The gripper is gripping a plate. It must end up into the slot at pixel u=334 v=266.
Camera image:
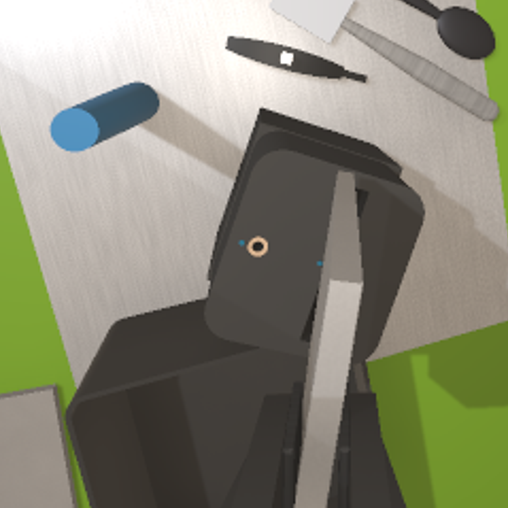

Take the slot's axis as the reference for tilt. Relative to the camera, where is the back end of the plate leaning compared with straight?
Toward the camera

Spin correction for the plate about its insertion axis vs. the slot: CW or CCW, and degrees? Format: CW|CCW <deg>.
CW 10

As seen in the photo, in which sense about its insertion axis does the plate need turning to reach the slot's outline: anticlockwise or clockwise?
clockwise

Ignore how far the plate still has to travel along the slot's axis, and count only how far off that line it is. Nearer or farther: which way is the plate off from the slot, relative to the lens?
Nearer

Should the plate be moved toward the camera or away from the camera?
away from the camera

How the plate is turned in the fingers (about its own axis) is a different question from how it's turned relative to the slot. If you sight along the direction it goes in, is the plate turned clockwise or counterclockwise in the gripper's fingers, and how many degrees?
Clockwise, 8 degrees

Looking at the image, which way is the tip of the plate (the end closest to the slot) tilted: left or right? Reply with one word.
right

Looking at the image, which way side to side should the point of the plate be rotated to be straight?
Left
